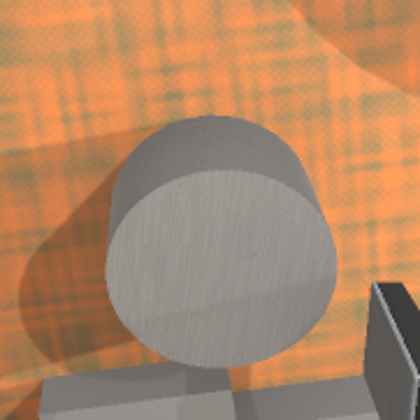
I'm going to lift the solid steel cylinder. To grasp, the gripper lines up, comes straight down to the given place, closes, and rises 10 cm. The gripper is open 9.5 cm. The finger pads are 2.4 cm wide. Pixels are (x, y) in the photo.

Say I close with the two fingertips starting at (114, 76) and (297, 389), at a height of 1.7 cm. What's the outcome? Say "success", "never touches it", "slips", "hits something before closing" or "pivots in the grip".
success
